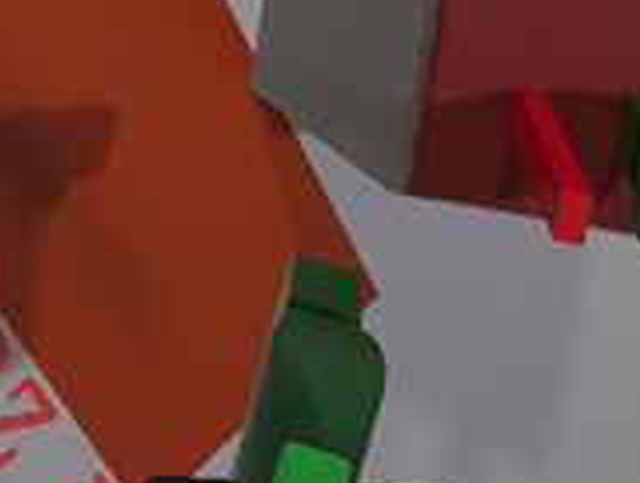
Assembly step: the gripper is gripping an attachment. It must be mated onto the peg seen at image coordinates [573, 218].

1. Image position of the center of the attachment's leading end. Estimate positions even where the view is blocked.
(315, 306)
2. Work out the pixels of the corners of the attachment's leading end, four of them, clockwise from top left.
(293, 250), (363, 272), (336, 362), (267, 341)
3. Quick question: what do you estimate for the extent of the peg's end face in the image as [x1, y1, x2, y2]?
[553, 189, 592, 246]
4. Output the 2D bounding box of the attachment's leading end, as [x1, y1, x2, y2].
[267, 250, 363, 362]
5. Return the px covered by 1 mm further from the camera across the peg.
8.1
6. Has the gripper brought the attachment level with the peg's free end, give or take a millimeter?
No
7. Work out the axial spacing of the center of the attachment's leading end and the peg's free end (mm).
13.1
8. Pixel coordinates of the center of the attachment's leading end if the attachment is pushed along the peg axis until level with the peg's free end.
(317, 251)
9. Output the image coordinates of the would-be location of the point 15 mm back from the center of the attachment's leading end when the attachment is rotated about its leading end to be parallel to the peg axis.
(311, 385)
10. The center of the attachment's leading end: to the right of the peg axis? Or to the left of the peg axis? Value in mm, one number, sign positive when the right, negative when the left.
-31.5
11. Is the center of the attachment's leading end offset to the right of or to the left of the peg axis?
Left
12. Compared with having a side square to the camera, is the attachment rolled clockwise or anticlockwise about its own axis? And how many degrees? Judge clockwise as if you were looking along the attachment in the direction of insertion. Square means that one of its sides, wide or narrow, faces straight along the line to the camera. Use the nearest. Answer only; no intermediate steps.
13 deg clockwise
